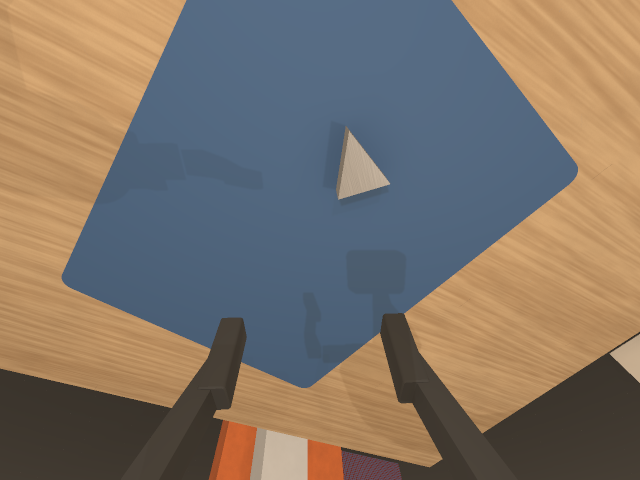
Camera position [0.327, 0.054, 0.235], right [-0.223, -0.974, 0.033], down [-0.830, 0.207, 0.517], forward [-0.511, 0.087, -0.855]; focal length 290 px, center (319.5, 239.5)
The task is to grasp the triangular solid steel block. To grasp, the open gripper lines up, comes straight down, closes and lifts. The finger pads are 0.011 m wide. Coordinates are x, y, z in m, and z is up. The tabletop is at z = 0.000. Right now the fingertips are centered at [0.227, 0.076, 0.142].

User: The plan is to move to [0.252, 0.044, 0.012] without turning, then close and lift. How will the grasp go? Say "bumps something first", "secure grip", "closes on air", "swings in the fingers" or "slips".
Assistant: bumps something first

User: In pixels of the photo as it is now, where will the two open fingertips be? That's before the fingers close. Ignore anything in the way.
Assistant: [304, 170] and [382, 169]
